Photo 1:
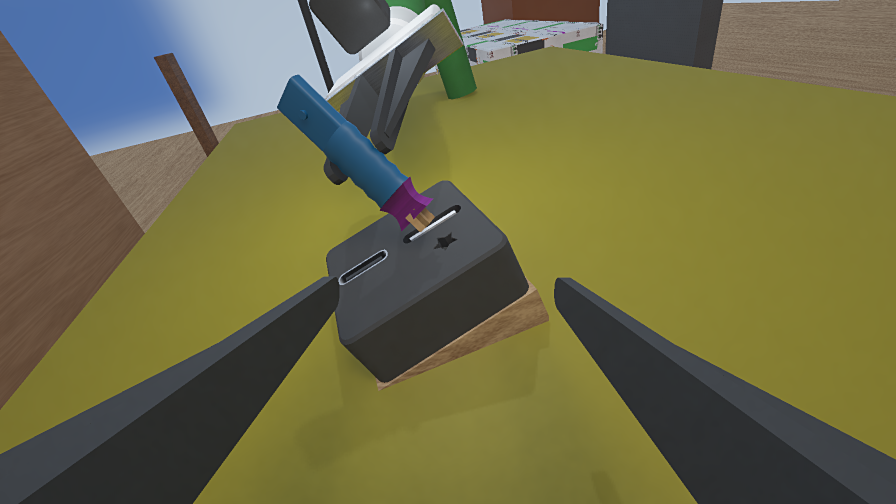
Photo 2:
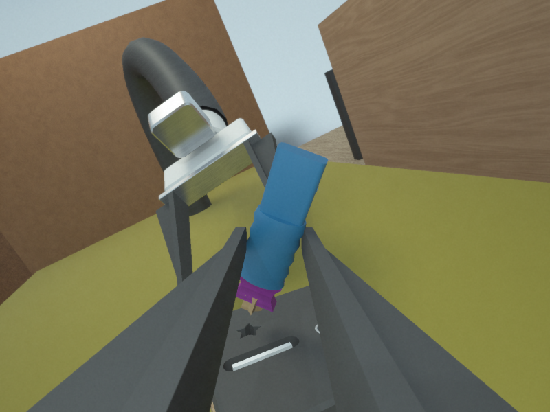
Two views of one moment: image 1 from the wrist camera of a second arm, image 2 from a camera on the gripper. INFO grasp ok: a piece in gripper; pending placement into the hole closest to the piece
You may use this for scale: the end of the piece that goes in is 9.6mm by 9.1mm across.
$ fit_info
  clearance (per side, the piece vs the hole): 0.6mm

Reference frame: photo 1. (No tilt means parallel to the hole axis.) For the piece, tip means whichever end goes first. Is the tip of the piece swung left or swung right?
It's swung right.
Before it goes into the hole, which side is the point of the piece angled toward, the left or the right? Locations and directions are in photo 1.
It's angled toward the right.
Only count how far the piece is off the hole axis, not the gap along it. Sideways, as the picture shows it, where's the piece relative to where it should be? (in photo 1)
Too far left
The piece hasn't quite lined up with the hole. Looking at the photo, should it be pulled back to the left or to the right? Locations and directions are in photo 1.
It should be pulled back to the right.
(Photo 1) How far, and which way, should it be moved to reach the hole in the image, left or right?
3 mm right
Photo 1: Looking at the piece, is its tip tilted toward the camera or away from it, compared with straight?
toward
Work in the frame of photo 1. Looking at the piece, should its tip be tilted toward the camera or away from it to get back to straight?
away
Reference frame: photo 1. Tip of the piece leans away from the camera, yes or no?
No
